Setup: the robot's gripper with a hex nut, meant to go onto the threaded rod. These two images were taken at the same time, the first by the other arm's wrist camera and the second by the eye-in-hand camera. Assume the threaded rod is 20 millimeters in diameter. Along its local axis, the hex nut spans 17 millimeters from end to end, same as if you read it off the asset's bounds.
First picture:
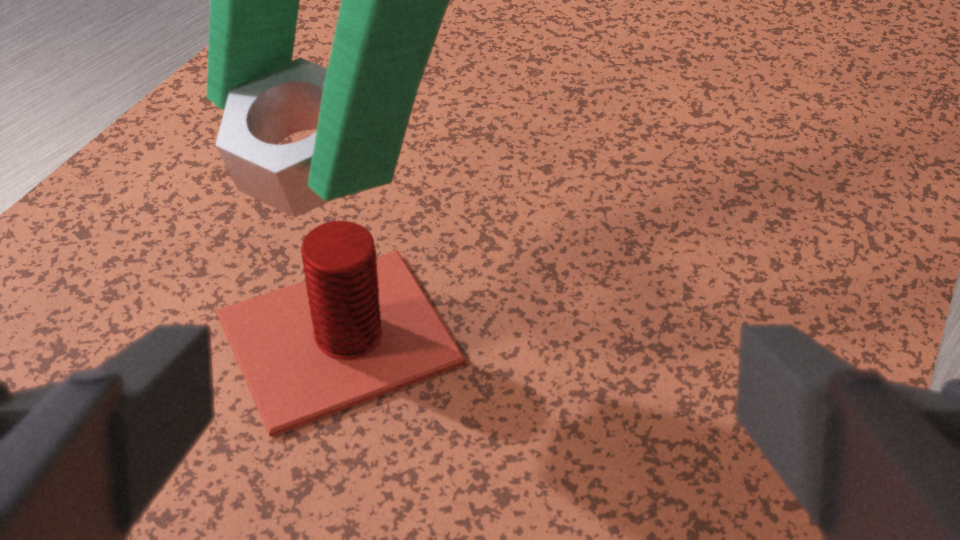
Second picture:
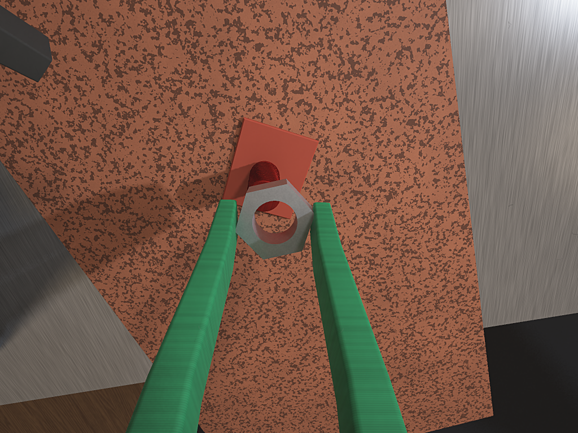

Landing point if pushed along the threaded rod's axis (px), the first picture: (317, 236)
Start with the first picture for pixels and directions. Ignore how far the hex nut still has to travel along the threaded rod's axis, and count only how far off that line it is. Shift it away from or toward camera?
Toward
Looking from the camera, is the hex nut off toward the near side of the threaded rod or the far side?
Far side
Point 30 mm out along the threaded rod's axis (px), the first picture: (327, 155)
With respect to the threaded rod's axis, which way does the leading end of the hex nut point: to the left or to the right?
Right
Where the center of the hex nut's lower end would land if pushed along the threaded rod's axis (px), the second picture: (274, 193)
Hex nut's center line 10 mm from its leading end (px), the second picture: (274, 218)
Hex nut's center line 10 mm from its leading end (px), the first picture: (296, 132)
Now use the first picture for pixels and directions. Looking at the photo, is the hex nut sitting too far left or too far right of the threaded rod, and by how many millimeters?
Too far left, 5.2 mm
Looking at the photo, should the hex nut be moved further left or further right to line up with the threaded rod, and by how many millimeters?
Further right, 5.2 mm
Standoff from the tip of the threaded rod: 26.4 mm
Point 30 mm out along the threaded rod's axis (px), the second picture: (262, 221)
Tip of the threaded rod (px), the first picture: (337, 243)
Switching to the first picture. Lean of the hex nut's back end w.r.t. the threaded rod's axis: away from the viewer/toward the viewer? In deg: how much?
8 degrees toward
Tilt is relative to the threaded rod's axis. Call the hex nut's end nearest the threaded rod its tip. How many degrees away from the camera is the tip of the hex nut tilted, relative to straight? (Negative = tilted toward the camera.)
8°
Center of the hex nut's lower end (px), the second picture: (275, 213)
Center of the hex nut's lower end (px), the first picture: (306, 159)
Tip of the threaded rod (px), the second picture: (263, 196)
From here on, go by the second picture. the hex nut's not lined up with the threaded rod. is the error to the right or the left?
to the right
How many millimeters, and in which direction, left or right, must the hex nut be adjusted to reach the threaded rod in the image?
6.0 mm, left
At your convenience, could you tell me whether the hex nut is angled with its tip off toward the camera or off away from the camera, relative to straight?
Away
